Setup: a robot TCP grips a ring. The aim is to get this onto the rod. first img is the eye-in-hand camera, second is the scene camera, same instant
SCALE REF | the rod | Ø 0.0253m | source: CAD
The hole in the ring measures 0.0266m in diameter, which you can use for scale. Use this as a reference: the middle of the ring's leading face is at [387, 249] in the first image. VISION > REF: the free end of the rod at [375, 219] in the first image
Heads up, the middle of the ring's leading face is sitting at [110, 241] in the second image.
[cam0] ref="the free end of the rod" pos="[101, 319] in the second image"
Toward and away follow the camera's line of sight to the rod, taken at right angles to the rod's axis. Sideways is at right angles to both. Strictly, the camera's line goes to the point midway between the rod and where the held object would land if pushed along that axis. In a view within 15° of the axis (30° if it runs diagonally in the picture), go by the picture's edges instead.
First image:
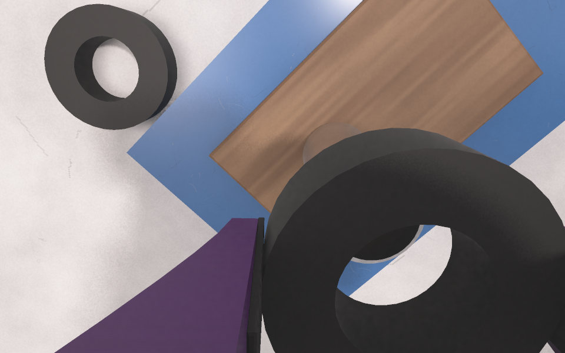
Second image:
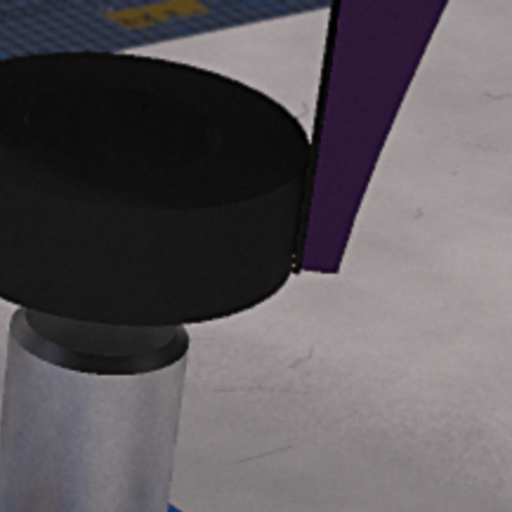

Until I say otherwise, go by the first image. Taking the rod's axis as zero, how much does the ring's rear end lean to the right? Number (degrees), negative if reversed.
0

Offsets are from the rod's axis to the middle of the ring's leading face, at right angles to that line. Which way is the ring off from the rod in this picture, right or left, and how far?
Left, 1.1 mm

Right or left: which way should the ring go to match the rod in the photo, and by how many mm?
Right, 1.1 mm
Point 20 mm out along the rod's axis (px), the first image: [402, 263]
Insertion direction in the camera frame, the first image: [-0.02, -0.30, 0.95]
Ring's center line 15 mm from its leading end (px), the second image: [121, 140]
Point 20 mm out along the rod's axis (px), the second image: [115, 187]
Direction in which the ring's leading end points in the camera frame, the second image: [-0.10, 0.80, 0.59]
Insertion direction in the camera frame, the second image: [-0.10, 0.80, 0.59]
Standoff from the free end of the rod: 11.0 mm
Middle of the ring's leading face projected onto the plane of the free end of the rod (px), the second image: [102, 313]
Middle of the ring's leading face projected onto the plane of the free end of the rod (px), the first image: [374, 227]
